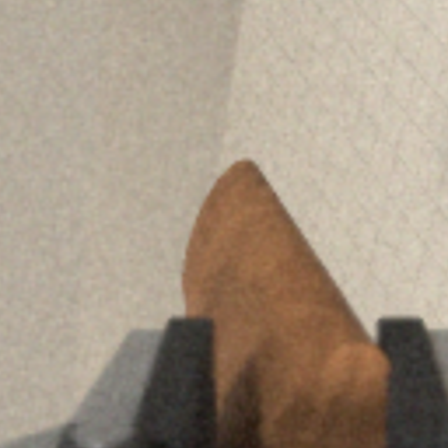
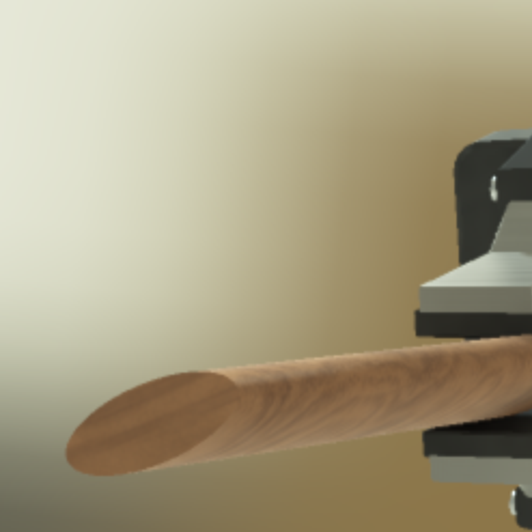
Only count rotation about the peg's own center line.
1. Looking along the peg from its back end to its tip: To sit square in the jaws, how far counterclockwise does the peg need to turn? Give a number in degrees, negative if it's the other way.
20

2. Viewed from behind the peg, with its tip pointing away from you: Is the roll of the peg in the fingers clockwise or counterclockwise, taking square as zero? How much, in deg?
Clockwise, 20°
